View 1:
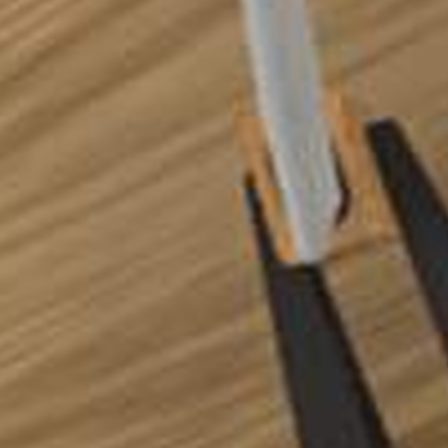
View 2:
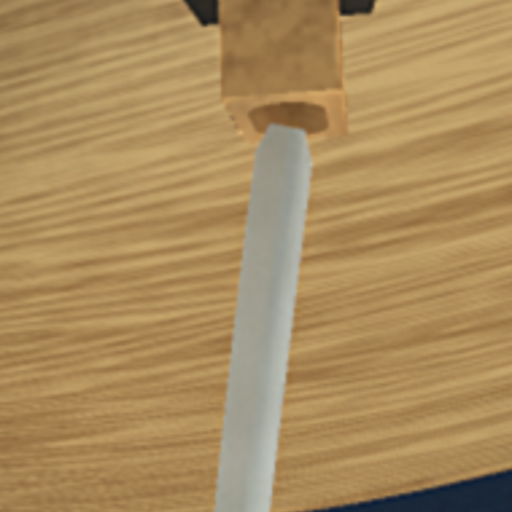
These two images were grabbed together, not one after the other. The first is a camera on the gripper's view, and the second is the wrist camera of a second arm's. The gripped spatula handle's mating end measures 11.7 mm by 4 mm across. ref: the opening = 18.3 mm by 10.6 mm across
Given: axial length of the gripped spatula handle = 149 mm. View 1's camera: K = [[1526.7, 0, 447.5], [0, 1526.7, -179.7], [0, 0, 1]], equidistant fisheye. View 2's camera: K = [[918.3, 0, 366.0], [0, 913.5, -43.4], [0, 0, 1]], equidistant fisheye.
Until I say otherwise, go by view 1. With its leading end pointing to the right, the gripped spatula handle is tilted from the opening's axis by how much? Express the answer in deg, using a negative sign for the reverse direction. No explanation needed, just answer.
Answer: -6
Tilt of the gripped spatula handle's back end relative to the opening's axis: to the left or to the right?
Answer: right
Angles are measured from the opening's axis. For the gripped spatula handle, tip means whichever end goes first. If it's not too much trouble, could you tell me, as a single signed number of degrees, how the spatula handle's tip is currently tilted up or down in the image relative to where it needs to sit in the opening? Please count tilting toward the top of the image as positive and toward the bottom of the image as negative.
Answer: -19°
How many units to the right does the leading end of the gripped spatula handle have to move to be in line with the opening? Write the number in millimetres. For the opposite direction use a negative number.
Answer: -2.8
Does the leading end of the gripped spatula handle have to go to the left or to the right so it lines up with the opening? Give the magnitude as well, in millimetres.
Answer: left, 2.8 mm
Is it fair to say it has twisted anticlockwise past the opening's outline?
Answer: No
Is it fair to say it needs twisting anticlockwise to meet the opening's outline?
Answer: Yes
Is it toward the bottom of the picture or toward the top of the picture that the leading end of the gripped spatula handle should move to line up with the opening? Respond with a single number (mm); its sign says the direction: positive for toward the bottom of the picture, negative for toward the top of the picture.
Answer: -8.7
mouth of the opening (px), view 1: x=306, y=173
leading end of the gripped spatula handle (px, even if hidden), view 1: x=320, y=233
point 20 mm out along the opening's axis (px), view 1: x=278, y=167
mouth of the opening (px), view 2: x=289, y=120
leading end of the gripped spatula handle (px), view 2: x=286, y=126
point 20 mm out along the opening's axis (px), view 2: x=298, y=263
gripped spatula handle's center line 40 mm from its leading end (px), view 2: x=251, y=419
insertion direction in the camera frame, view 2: [-0.08, -0.90, 0.43]
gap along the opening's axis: 3.3 mm
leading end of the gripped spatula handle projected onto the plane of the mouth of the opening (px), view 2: x=285, y=102
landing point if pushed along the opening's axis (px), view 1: x=324, y=233
